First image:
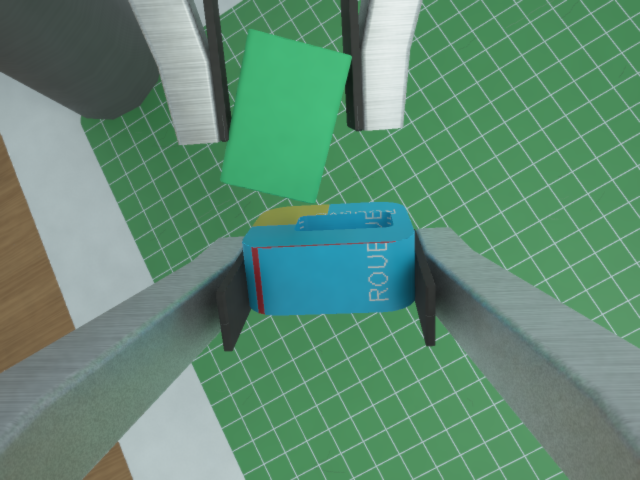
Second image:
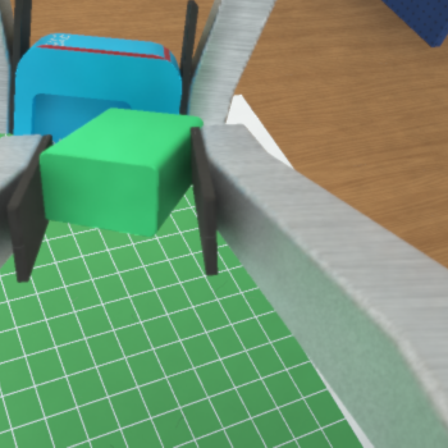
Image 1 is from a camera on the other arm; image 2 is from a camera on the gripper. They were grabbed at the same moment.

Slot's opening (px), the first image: [343, 221]
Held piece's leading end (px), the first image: [269, 187]
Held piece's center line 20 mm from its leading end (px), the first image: [287, 105]
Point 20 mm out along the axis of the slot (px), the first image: [339, 139]
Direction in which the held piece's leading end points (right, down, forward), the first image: [-0.24, 0.92, 0.30]
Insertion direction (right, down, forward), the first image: [0.07, 0.95, 0.29]
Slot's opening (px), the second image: [80, 126]
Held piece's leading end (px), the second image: [153, 141]
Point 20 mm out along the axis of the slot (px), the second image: [70, 155]
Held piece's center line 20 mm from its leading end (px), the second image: [122, 169]
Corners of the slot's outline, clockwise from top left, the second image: [32, 92], [132, 102], [126, 160], [30, 150]
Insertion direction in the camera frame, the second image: [0.05, -0.32, 0.95]
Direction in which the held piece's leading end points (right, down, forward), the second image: [0.36, -0.28, 0.89]
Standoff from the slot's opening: 0.98 cm
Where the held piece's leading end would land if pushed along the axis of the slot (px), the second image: [153, 127]
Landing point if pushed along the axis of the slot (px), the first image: [273, 226]
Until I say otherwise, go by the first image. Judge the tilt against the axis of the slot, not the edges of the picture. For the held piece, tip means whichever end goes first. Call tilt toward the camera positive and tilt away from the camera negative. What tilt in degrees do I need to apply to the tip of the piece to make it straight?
+2°
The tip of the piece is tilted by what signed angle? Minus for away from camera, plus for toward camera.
-2°
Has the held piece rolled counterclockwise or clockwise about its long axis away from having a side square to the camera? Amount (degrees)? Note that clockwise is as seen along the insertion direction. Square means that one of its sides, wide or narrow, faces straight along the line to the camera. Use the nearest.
2° clockwise
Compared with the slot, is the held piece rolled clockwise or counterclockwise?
Counterclockwise
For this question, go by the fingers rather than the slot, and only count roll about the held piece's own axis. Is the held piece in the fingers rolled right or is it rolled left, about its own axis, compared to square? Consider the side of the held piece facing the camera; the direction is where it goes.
Left
